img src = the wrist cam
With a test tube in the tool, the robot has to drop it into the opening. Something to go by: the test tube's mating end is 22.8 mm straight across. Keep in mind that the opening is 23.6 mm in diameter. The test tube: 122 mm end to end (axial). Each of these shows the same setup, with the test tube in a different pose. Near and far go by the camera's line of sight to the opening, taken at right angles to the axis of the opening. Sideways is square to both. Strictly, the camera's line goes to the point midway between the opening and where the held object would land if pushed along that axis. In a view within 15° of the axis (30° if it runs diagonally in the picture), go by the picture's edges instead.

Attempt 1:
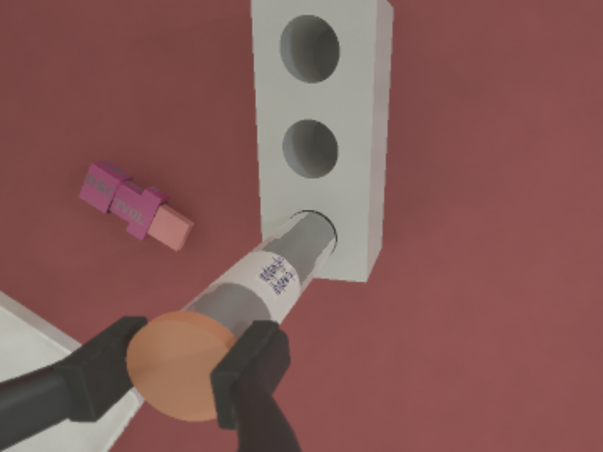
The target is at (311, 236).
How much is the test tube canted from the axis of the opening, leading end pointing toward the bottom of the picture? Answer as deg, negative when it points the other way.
0
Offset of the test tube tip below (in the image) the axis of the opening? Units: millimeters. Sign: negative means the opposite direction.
0.0
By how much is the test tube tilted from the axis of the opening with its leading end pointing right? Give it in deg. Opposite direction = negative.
0
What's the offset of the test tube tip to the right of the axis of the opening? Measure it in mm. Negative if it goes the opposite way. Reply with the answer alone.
0.0
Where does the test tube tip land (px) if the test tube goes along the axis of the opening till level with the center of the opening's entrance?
(311, 236)

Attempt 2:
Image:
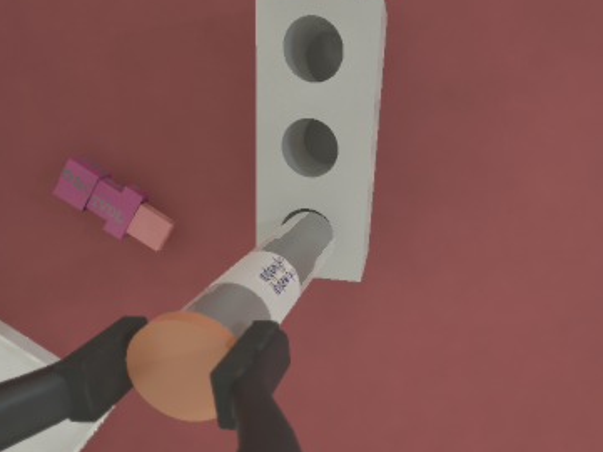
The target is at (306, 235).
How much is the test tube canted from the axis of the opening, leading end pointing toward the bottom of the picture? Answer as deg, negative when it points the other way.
-2
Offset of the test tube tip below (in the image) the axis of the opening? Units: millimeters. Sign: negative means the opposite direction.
0.5
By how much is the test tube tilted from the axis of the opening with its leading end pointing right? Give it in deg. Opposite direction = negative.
5
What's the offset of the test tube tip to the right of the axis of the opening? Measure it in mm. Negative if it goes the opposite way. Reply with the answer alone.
1.7
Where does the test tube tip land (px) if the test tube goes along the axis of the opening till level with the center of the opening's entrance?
(310, 236)

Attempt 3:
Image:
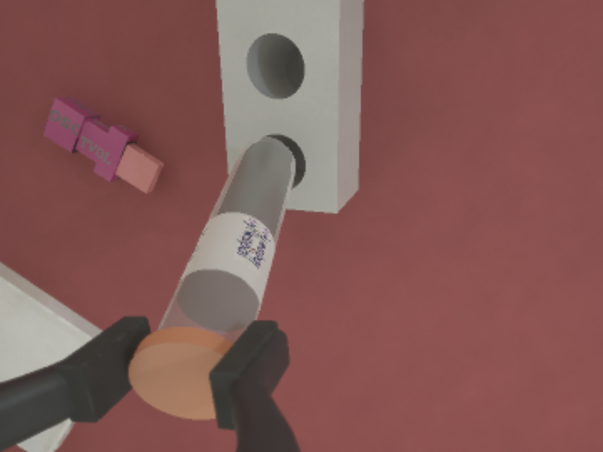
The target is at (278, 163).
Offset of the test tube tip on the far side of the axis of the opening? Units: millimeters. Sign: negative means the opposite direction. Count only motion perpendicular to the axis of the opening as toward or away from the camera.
1.0
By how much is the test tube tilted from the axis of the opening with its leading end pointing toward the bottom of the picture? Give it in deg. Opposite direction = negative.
-18
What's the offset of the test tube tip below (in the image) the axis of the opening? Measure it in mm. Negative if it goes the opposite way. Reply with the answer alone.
-1.9
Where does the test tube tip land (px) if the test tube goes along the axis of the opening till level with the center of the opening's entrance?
(274, 159)

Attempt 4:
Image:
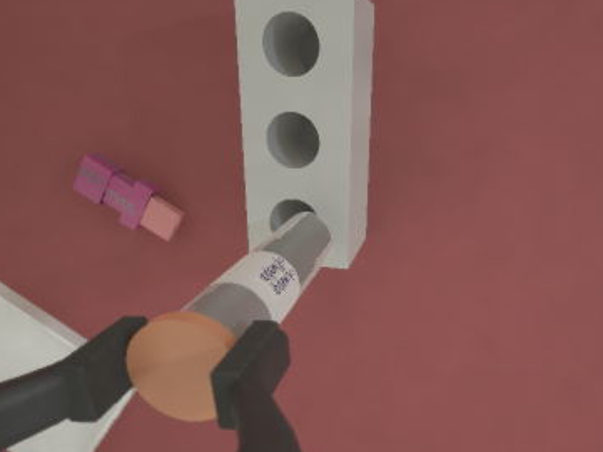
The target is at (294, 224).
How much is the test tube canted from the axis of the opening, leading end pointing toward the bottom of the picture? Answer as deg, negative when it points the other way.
0
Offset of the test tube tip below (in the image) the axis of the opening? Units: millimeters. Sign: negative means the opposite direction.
2.4
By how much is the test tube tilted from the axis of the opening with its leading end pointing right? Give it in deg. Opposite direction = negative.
0
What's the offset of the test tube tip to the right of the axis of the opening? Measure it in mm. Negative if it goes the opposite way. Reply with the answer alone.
10.3
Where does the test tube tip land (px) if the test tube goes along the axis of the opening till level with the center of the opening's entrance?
(316, 230)

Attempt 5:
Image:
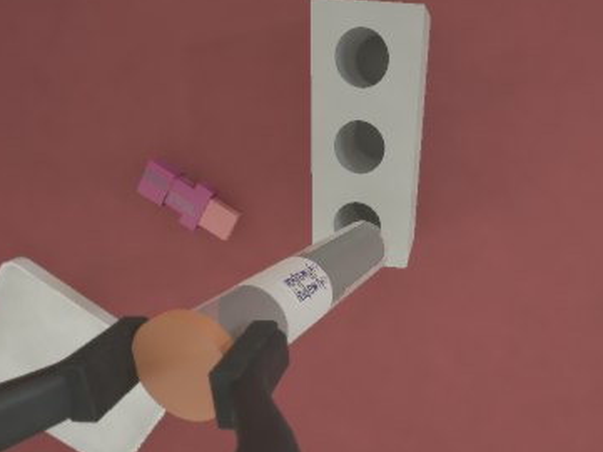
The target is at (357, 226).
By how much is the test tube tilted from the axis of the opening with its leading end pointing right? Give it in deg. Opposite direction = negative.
11
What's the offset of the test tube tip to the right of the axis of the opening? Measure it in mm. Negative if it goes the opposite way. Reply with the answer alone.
7.9
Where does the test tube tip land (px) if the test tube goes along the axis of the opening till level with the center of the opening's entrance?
(374, 228)

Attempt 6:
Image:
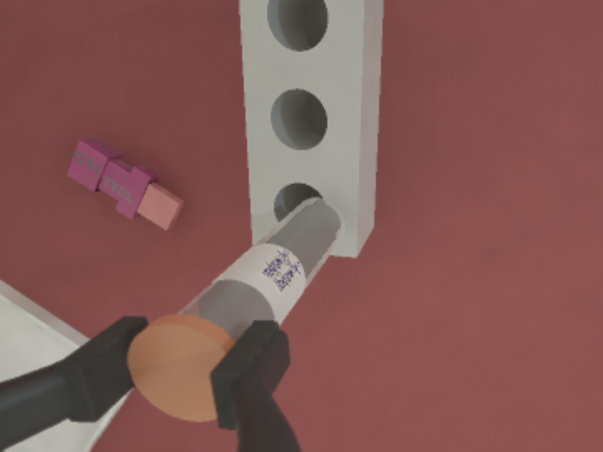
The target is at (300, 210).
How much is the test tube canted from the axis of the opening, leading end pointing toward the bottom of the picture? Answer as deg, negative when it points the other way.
-3
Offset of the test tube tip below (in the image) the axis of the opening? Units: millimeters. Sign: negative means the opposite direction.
4.9
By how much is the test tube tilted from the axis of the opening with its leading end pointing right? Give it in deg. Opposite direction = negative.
2
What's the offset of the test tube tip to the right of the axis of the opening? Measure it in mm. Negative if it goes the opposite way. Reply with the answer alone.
8.8
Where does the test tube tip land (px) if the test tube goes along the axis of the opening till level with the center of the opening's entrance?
(321, 221)

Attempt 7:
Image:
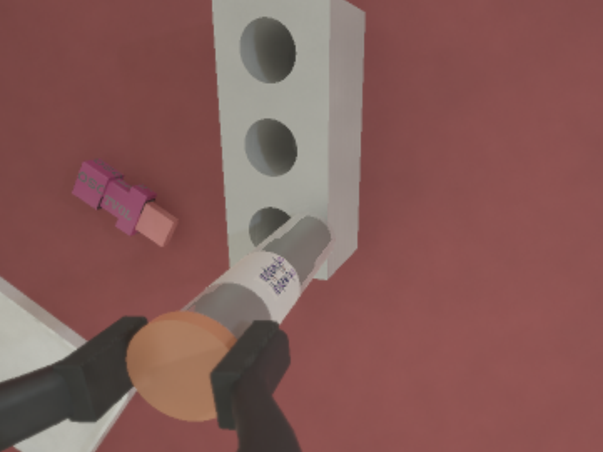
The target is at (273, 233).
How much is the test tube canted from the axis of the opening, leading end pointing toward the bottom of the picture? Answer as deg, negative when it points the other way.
-1
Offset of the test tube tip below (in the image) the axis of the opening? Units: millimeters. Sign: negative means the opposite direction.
0.1
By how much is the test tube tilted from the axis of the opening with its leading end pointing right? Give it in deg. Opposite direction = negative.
-5
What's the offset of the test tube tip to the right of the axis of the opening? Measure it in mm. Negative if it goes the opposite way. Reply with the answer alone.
18.7
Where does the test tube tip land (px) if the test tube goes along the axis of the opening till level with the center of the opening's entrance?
(313, 235)

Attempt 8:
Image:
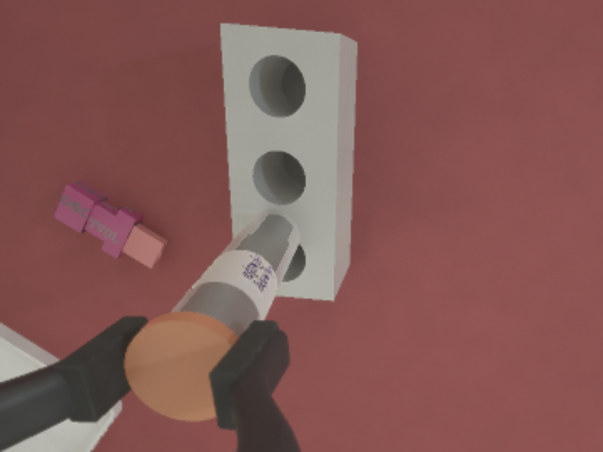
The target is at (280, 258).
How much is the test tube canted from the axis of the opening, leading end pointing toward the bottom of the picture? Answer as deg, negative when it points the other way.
0
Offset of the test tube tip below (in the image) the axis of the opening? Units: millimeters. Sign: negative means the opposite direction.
-14.3
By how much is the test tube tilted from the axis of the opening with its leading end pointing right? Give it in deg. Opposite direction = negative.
-5
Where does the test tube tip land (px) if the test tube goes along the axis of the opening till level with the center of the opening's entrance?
(279, 228)
